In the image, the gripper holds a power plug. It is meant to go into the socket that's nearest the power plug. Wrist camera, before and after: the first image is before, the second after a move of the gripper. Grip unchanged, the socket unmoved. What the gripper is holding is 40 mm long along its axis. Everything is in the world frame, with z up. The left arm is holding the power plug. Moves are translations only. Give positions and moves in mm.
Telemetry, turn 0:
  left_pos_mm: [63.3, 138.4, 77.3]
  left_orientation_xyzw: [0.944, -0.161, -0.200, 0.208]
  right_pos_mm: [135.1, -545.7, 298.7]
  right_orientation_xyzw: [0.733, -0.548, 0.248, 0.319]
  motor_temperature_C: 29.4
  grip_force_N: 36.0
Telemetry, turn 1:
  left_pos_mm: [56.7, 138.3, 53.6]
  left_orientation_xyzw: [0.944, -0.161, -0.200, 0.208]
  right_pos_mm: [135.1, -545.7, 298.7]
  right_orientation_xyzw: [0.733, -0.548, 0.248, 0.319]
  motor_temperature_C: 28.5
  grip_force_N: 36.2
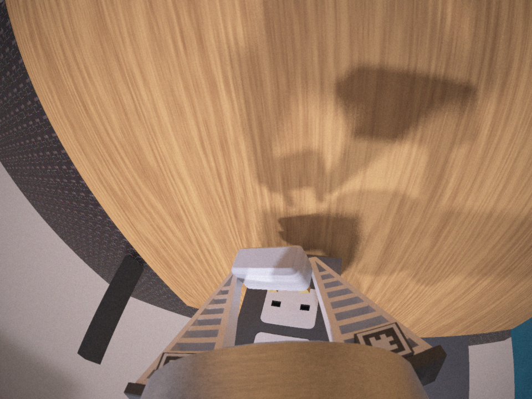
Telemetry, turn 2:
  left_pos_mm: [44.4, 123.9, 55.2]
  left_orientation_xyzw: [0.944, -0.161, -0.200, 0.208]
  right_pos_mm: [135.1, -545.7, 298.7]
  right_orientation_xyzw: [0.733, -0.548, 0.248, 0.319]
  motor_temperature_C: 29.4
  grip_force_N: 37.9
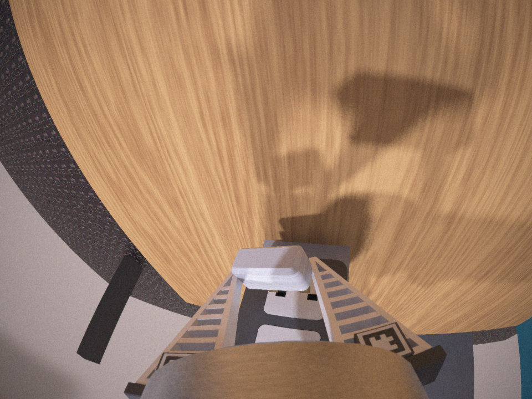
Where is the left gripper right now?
[44.4, 123.9, 55.2]
